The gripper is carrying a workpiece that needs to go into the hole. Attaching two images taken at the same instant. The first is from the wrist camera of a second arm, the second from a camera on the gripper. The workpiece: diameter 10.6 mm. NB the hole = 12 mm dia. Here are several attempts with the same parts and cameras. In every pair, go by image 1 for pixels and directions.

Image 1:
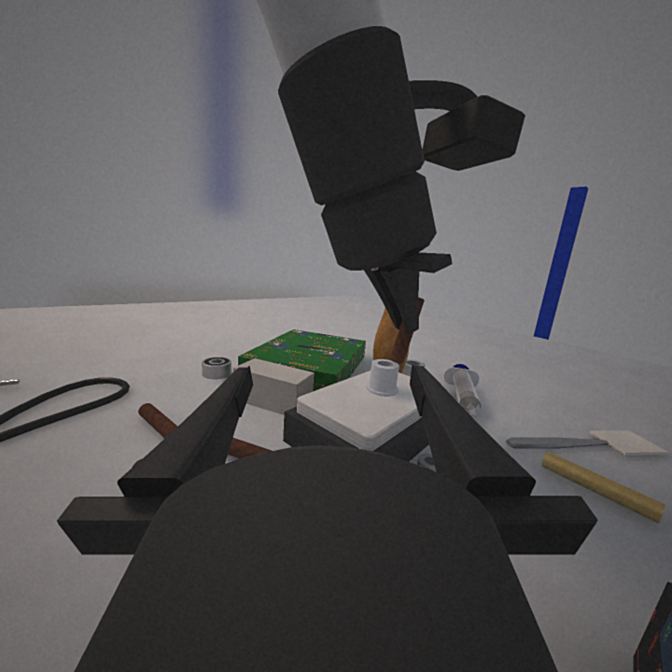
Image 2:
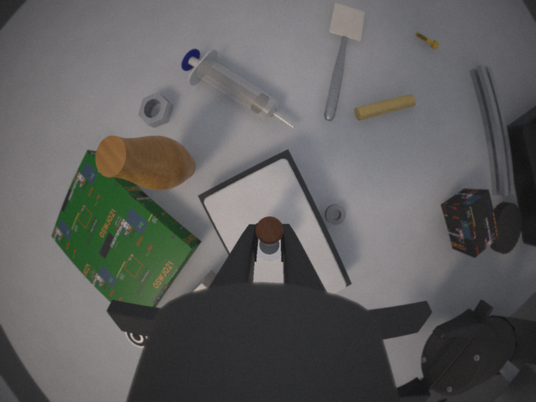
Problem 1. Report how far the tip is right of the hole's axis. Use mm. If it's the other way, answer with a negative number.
7.6

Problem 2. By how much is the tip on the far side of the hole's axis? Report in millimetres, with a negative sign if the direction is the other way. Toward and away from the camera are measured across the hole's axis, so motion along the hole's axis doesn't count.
5.3

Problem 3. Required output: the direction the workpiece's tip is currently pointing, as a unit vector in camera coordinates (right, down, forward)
[-0.27, 0.94, 0.21]

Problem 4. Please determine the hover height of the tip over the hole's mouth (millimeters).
1.2 mm

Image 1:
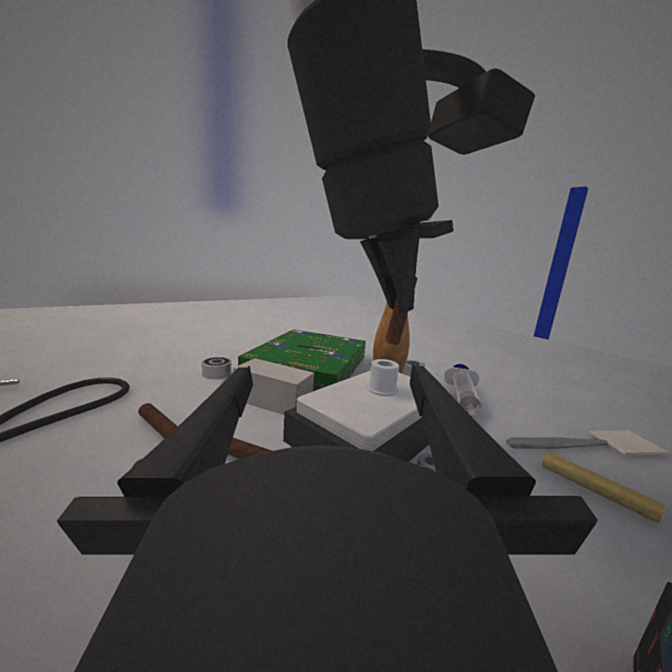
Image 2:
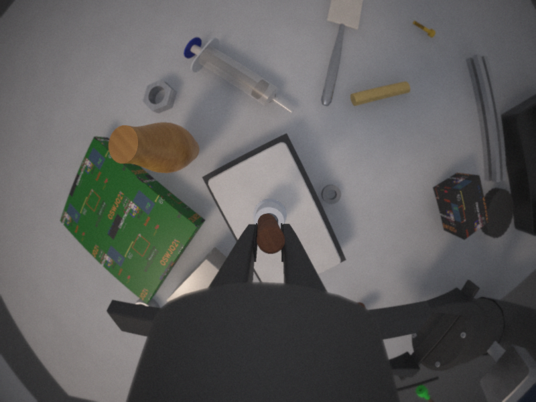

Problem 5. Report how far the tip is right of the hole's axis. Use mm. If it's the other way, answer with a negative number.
2.7

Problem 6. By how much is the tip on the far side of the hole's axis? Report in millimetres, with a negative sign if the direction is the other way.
2.8

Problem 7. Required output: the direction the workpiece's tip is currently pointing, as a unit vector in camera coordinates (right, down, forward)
[-0.21, 0.94, 0.27]

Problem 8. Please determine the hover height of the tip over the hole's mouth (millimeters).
15.8 mm

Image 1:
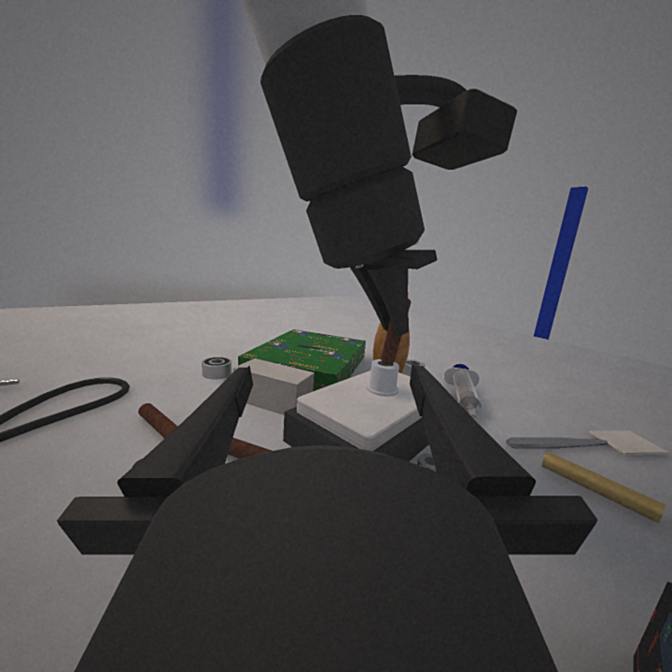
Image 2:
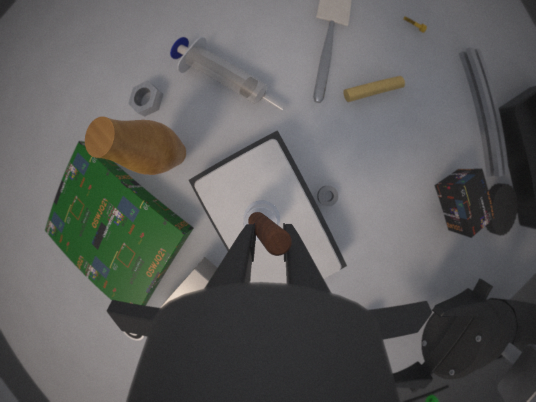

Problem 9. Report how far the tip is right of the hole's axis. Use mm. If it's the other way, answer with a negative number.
1.0

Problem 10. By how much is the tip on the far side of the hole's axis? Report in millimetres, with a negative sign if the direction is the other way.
2.9

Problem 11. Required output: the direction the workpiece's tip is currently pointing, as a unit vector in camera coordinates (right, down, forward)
[-0.16, 0.88, 0.45]

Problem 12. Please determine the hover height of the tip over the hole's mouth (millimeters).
1.1 mm

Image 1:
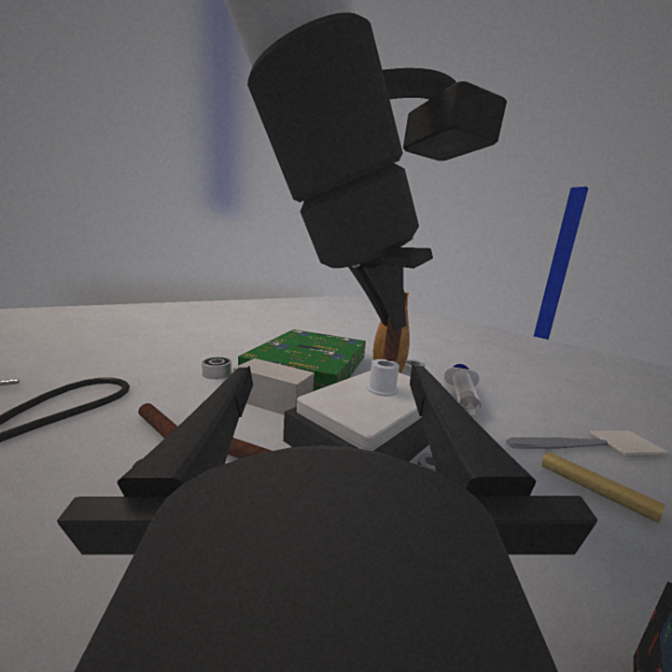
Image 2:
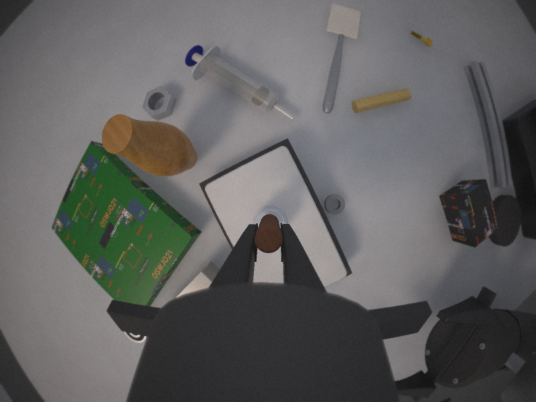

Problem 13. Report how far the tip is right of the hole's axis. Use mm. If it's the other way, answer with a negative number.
2.8

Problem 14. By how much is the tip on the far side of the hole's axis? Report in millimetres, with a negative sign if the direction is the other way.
1.5

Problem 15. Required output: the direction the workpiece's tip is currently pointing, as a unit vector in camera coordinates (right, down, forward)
[-0.09, 0.96, 0.27]

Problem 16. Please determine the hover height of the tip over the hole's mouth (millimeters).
3.3 mm

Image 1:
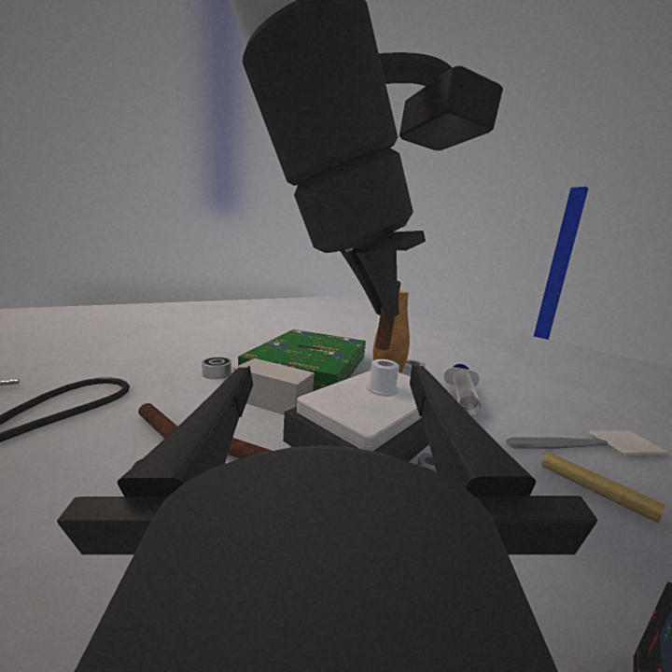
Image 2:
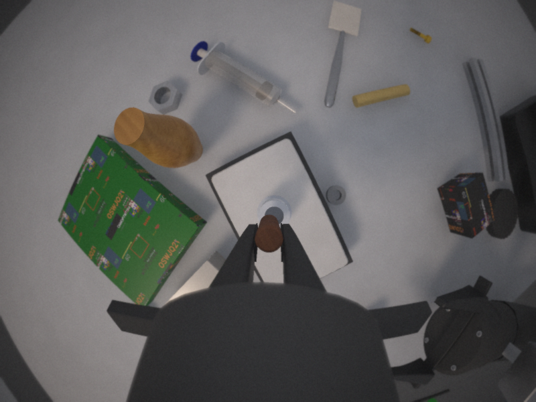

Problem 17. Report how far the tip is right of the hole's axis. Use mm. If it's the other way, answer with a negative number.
-4.0

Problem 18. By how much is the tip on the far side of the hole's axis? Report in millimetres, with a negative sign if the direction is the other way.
0.9

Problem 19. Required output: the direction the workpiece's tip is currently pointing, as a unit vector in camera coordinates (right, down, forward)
[-0.12, 0.96, 0.27]

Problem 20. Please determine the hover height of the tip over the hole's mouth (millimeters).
11.0 mm
